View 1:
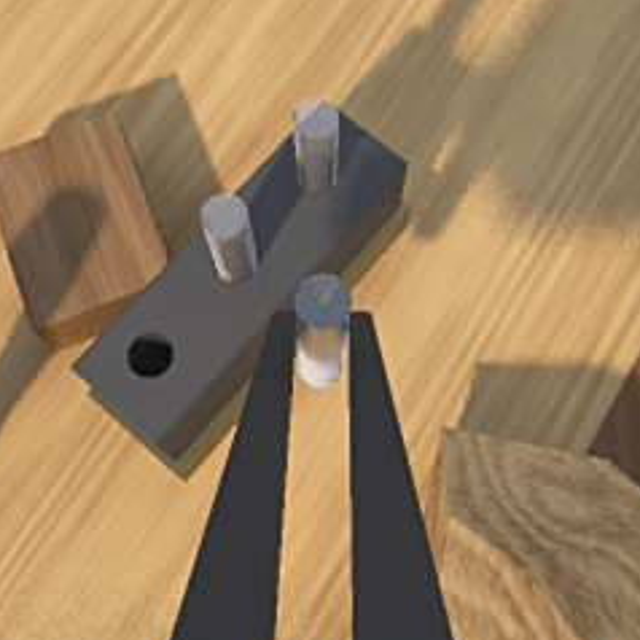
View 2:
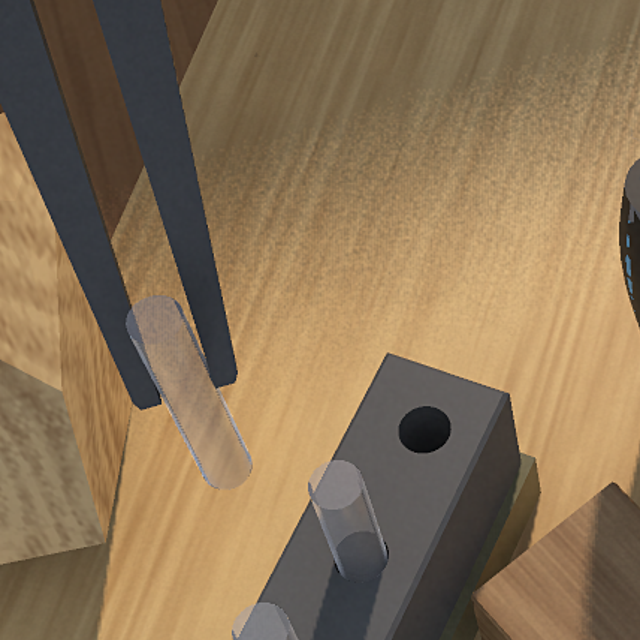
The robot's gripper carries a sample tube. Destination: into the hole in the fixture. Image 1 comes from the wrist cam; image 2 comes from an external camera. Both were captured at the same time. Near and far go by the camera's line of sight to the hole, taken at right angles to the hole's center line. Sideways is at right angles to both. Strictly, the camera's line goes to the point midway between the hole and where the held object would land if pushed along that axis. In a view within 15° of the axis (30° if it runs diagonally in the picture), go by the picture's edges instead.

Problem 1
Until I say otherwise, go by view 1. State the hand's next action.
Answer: Move the sample tube 37.3 mm left and 2.9 mm up in the image. Then guide it straight in.
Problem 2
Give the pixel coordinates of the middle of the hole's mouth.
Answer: (150, 355)
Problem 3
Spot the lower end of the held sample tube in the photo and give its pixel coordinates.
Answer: (320, 366)
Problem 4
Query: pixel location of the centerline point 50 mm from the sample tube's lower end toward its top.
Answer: (322, 309)
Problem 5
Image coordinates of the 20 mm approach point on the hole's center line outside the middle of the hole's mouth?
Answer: (134, 334)
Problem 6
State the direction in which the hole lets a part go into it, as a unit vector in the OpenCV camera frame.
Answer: [-0.01, 0.35, 0.94]
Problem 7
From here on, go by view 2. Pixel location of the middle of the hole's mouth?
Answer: (424, 429)
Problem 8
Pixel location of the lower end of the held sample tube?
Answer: (228, 469)
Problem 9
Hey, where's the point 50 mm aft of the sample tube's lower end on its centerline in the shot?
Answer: (163, 337)
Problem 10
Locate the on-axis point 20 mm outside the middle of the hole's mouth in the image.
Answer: (411, 380)
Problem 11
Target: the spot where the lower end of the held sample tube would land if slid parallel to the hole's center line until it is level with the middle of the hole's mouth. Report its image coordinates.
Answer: (231, 475)
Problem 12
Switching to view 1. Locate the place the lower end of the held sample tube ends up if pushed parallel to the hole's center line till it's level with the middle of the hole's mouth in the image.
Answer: (320, 368)
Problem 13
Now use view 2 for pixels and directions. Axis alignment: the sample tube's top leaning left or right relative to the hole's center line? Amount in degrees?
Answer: Left, 1°
